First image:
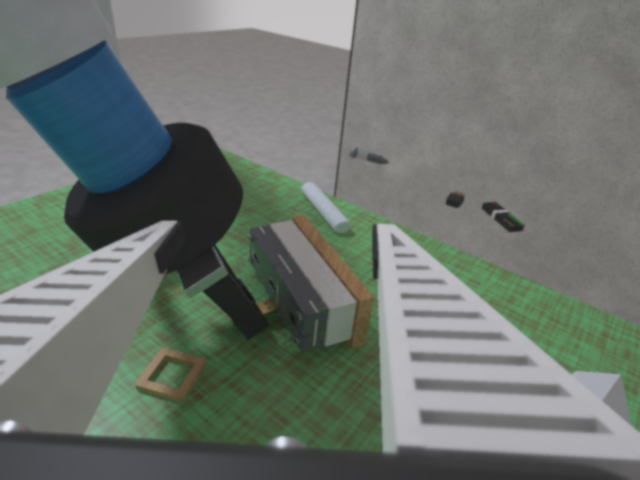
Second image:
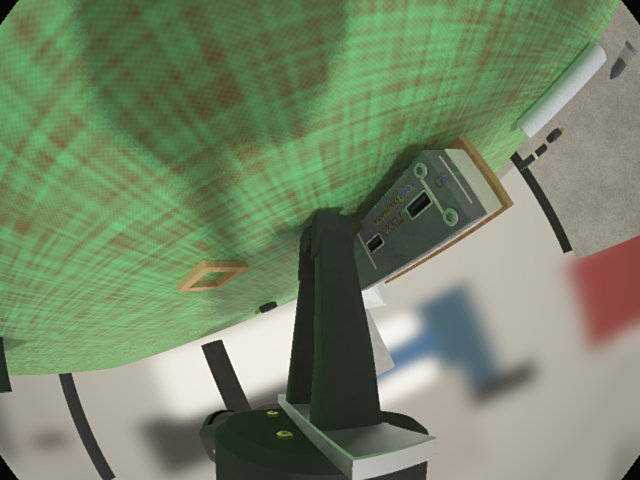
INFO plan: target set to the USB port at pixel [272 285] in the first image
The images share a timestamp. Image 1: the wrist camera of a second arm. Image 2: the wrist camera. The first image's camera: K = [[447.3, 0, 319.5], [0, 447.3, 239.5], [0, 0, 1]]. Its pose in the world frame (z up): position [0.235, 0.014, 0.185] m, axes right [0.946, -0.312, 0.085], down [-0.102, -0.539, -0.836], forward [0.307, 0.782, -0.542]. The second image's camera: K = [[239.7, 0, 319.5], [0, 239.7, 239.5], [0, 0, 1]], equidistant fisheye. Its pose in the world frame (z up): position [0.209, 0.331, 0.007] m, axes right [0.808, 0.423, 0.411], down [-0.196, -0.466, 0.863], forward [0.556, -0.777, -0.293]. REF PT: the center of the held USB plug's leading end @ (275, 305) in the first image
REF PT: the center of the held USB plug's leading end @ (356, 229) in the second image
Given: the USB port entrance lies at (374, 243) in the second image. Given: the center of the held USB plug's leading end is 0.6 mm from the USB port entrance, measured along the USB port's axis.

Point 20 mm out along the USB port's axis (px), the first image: (245, 292)
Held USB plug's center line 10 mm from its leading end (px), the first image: (261, 310)
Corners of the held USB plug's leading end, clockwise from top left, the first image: (271, 298), (278, 308), (278, 313), (272, 303)
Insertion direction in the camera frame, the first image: [0.90, -0.17, 0.41]
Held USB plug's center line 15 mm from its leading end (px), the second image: (331, 235)
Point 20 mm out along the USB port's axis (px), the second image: (342, 255)
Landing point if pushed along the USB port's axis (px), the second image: (357, 229)
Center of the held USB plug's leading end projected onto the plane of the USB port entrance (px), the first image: (275, 305)
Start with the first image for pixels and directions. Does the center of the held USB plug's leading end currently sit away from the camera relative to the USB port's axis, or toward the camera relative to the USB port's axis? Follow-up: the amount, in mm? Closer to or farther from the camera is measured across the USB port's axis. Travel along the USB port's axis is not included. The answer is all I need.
3 mm away
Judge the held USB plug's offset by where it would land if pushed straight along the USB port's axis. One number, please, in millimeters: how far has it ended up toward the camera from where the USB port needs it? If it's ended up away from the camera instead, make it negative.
-3 mm
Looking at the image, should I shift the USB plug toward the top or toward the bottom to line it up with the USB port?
Shift it toward the top of the image.
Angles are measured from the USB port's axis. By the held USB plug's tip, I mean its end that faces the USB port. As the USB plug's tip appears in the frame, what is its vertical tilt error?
Tip tilted up
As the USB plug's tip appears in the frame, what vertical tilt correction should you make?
Tip tilted down
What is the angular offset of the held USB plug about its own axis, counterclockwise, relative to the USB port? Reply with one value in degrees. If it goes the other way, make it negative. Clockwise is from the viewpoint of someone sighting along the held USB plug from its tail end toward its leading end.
2
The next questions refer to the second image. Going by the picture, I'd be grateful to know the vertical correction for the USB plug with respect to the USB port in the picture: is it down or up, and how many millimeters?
Down, 10 mm
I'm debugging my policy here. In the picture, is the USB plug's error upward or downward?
Upward
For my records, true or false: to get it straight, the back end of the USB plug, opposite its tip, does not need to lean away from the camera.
True
